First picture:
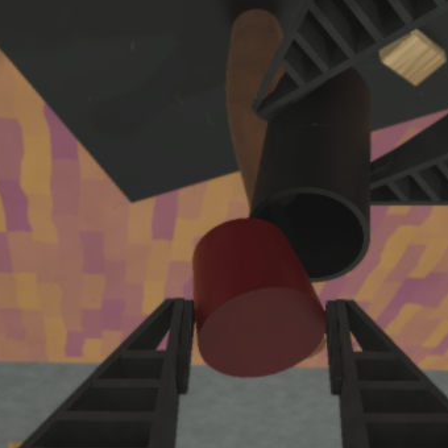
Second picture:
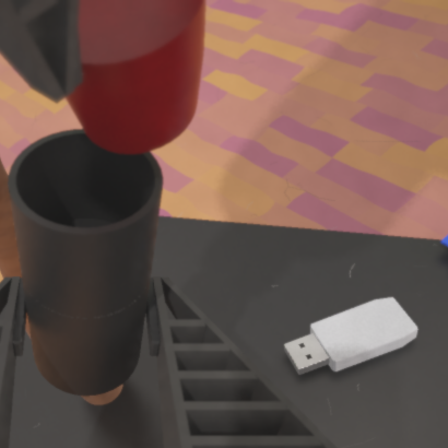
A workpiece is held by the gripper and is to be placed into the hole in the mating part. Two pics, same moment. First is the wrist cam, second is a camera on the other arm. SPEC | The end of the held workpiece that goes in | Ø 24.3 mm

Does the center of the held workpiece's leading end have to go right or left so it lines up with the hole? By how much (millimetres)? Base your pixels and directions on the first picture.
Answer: Right, 14.0 mm
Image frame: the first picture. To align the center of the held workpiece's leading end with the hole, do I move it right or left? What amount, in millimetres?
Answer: Right, 14.0 mm
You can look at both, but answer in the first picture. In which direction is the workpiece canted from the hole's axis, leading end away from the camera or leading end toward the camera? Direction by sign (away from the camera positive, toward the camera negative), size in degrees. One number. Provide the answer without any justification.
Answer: 2
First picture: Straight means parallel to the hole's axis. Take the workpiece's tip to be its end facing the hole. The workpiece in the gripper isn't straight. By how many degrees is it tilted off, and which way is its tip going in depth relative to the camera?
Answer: 2°, tip away from the camera
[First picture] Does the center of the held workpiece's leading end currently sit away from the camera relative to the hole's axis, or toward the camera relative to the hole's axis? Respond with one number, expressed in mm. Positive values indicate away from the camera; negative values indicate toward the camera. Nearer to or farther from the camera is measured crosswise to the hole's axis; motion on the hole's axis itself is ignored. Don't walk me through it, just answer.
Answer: 1.6
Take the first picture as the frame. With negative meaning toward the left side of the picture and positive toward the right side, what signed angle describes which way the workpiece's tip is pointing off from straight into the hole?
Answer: -18°
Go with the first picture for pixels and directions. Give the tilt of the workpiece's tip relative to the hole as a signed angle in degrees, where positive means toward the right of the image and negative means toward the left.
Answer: -18°
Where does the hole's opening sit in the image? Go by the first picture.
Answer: (307, 237)
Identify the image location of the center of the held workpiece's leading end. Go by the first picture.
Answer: (241, 256)
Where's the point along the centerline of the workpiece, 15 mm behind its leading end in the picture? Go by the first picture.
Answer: (254, 304)
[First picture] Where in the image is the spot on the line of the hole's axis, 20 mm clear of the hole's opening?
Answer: (301, 301)
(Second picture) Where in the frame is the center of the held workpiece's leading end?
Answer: (137, 104)
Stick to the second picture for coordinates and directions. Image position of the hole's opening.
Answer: (85, 176)
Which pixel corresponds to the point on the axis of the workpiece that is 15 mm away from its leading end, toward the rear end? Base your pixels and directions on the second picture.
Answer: (124, 40)
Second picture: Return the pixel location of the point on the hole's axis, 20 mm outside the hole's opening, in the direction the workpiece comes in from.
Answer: (84, 77)
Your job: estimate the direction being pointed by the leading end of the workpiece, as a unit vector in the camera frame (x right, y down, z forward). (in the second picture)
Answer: [0.22, 0.41, 0.89]
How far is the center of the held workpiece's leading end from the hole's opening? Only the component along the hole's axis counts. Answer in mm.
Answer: 7.7 mm
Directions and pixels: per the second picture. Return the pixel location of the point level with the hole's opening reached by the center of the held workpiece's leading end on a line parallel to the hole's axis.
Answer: (134, 139)
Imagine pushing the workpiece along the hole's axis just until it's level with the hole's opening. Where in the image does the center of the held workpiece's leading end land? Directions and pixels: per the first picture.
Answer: (245, 233)
